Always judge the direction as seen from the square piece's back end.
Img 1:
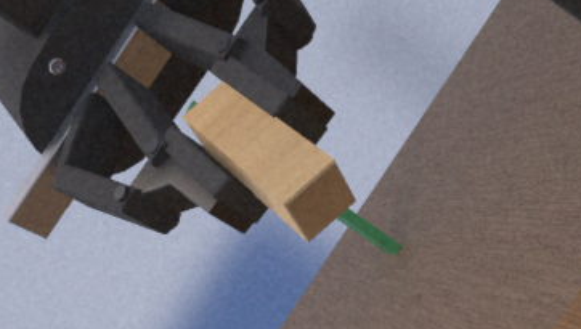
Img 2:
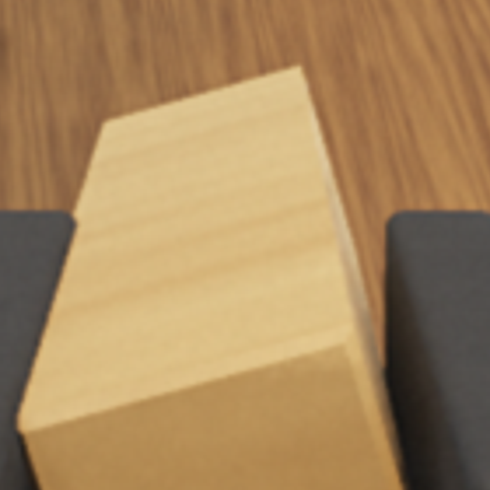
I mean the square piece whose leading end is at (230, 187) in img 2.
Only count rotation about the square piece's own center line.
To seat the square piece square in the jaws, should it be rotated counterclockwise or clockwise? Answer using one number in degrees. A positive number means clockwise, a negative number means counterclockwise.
16.3
